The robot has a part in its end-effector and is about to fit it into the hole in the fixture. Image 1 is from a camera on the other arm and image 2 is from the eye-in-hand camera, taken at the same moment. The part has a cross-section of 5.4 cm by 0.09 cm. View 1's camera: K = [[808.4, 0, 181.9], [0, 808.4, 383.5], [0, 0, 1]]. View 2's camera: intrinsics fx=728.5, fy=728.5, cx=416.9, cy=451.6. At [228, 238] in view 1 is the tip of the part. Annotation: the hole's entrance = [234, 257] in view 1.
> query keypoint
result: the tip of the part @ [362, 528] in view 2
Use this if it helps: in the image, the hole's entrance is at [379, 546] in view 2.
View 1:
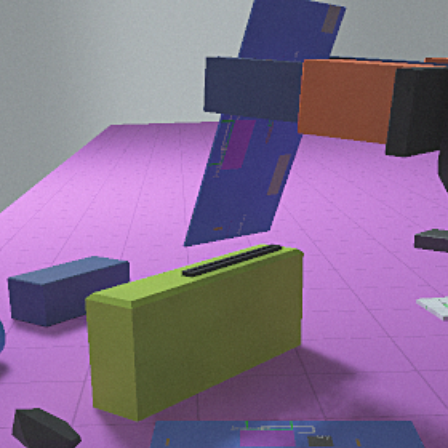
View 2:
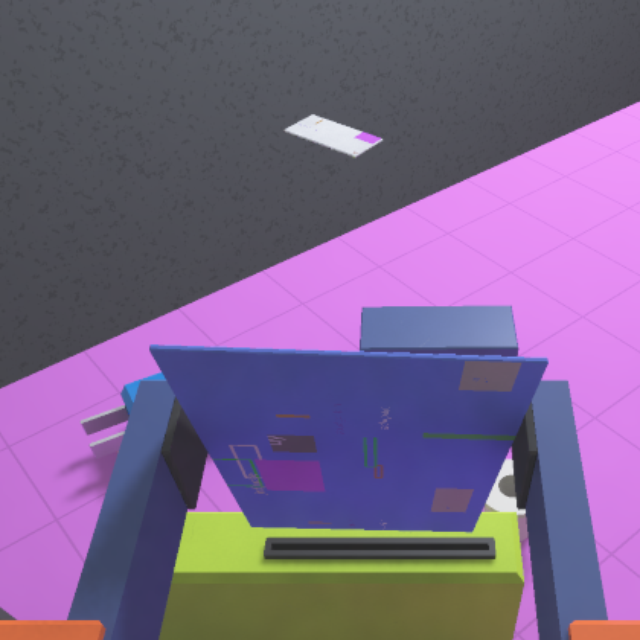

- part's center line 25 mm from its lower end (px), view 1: [248, 176]
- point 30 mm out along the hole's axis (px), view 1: [234, 178]
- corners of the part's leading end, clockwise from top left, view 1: [185, 246], [265, 230], [267, 231], [187, 247]
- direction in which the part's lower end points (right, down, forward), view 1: [-0.26, 0.82, 0.51]
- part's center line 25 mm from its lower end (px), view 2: [360, 495]
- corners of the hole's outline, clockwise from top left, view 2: [272, 542], [487, 542], [487, 549], [271, 549]
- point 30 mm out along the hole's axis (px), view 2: [374, 470]
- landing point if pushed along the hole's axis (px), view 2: [364, 547]
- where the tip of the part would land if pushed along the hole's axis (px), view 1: [229, 259]
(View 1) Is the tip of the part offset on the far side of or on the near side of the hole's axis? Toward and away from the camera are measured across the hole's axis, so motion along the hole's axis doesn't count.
near side
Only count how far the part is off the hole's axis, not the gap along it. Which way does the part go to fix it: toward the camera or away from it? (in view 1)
Away from the camera, 3.2 mm.
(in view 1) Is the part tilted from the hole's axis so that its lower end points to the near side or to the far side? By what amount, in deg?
far side, 9.7 deg
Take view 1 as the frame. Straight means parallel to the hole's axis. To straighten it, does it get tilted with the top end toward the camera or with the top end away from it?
Top away
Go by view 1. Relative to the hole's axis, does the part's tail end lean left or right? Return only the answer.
right
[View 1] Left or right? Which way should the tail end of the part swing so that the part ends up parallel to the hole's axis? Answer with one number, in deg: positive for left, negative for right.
17.3
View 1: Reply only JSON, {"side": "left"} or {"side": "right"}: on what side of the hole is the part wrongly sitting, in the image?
{"side": "left"}
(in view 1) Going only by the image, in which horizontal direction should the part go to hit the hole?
Rightward
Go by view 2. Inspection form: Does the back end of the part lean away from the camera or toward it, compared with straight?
The back end leans 19.8° toward the camera.
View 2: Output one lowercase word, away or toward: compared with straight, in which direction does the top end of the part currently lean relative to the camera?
toward
